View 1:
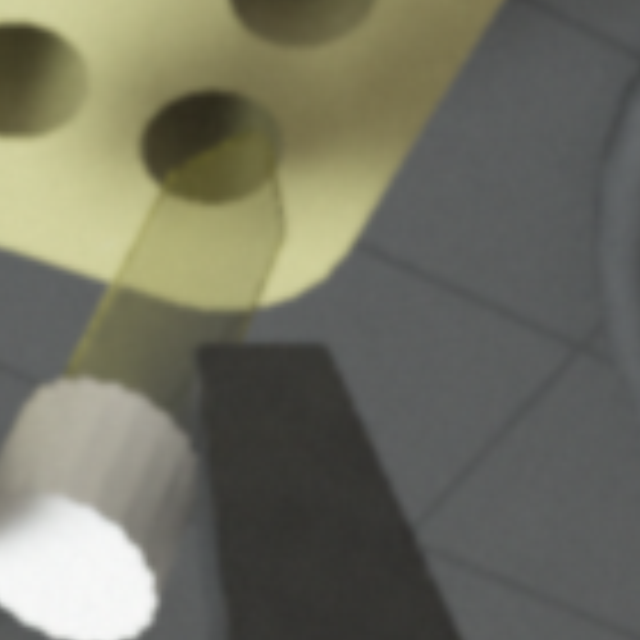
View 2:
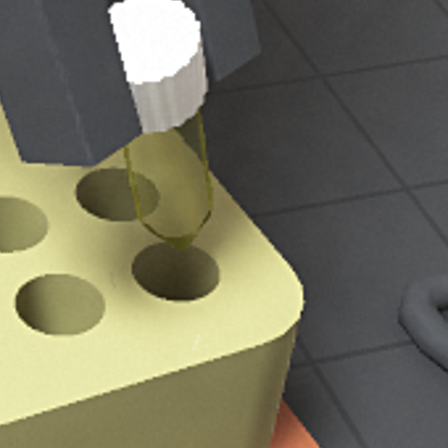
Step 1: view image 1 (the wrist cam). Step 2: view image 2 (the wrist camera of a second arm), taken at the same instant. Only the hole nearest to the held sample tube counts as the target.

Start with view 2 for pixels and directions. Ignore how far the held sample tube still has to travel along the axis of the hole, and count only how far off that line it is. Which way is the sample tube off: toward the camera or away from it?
Away from the camera, 4 mm.

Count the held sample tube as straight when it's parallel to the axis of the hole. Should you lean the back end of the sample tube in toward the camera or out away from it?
away

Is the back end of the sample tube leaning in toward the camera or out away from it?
toward

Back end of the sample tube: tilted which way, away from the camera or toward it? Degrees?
Toward the camera, 18°

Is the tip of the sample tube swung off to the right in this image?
Yes.

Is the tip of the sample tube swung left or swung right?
It's swung right.
